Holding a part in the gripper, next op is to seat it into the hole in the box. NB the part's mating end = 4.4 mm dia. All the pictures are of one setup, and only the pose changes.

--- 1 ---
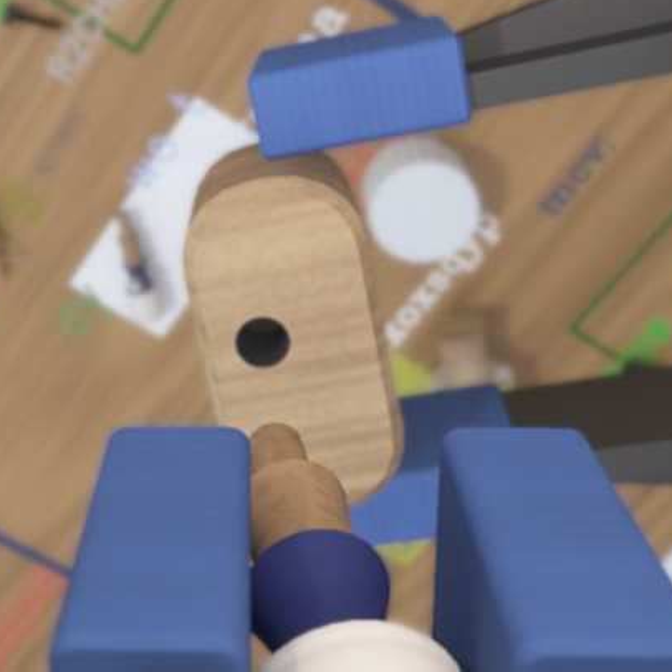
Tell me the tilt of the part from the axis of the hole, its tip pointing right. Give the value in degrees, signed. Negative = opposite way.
-7
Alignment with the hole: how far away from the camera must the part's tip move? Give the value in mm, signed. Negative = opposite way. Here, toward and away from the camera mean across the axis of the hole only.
0.9
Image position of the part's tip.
(273, 447)
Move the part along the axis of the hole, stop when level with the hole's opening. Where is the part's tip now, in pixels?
(270, 334)

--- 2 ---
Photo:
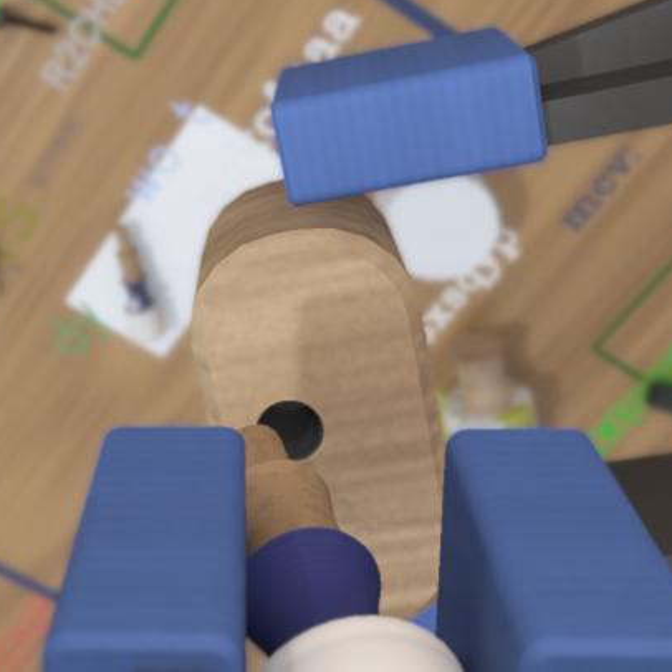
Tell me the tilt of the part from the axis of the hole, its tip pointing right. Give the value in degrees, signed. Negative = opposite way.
-10
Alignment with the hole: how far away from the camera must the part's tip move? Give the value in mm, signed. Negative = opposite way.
0.0
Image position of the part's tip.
(253, 449)
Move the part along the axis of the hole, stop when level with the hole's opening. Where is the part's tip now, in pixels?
(253, 432)

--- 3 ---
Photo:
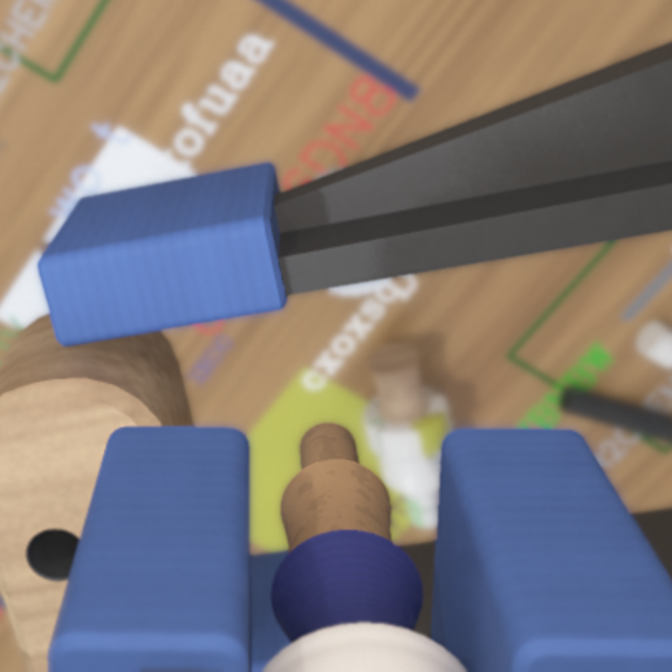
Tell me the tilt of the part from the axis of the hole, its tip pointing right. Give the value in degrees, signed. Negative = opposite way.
1
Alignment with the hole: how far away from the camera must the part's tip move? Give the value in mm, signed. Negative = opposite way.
16.5
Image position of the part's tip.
(327, 446)
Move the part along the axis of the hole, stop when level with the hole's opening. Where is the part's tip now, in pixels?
(320, 403)

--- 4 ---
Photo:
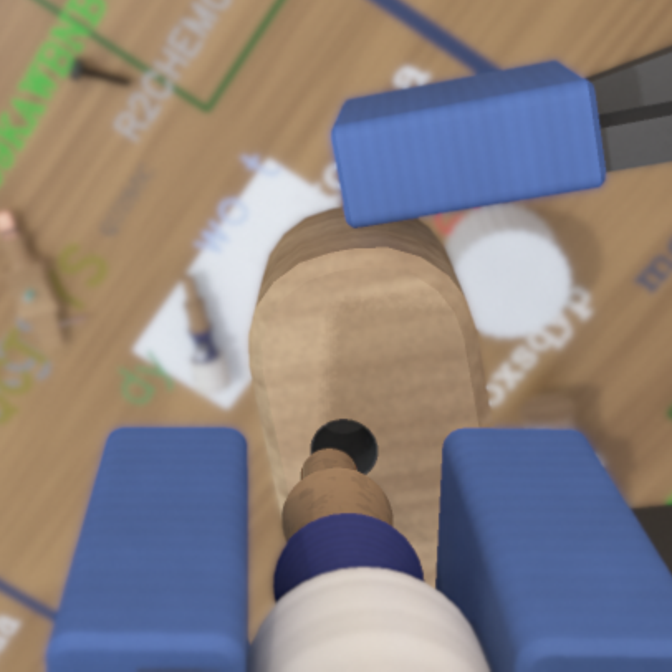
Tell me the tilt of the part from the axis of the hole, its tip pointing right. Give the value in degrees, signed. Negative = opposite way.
-4
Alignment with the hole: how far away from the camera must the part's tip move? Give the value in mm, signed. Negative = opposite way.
-0.7
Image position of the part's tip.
(329, 475)
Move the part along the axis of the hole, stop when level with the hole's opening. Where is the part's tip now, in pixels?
(329, 458)

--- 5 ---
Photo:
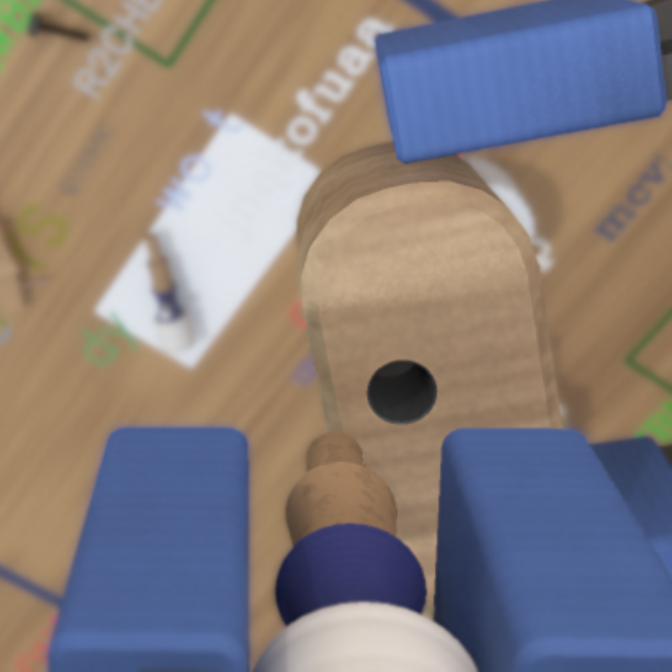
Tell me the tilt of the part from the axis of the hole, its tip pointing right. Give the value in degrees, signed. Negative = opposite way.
0
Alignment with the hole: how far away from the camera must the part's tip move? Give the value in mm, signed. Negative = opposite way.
-3.4
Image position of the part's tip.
(333, 457)
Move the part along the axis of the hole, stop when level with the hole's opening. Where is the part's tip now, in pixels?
(332, 446)

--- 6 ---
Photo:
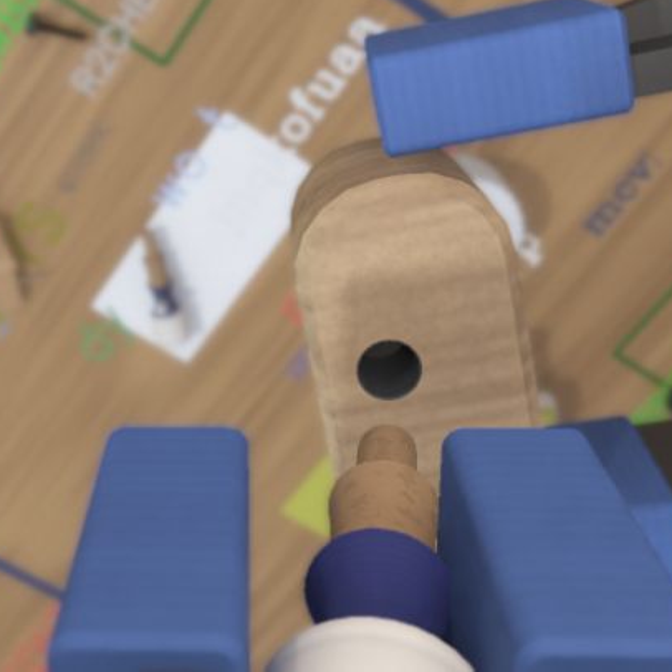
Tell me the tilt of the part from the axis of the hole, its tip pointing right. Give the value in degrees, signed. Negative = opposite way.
8
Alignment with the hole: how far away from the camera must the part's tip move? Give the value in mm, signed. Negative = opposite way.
-2.8
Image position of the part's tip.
(387, 449)
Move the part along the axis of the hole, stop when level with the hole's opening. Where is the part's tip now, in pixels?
(376, 405)

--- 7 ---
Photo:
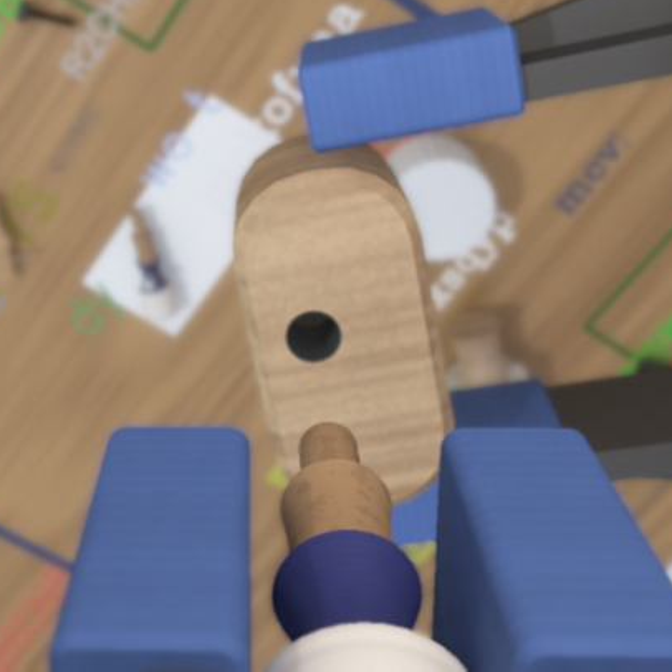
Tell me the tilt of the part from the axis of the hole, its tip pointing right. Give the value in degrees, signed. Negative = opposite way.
0
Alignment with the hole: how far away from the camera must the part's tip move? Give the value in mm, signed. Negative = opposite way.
0.0
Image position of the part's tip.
(327, 446)
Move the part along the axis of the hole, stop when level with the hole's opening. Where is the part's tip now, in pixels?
(313, 337)

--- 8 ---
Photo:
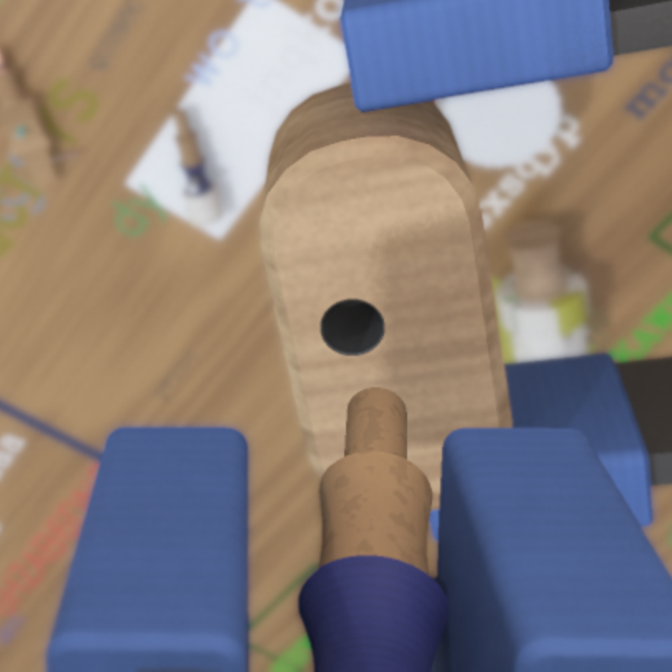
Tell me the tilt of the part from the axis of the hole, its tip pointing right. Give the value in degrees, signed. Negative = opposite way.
4
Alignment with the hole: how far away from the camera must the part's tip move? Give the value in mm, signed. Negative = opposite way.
-1.5
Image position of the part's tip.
(376, 409)
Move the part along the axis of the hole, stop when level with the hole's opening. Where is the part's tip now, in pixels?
(370, 342)
